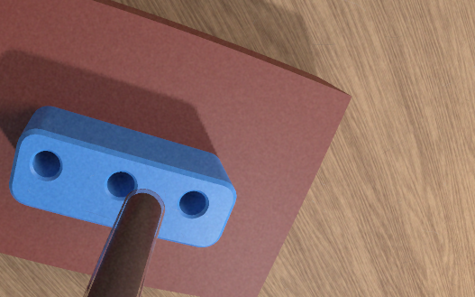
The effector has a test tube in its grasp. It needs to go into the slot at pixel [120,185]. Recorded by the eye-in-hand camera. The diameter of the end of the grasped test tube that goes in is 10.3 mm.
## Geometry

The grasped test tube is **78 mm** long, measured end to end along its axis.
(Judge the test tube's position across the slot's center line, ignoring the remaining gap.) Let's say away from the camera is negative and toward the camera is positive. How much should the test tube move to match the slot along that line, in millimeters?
-32.7 mm
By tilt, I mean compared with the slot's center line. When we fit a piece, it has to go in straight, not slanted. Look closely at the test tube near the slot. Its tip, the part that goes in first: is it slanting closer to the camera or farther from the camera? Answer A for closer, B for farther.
A
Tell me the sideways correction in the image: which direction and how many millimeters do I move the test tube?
Left, 7.3 mm
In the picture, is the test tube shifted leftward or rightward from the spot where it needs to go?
It's shifted rightward.
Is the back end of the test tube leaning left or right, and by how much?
Left, 15°
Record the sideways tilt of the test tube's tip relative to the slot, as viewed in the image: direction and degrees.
Right, 15°
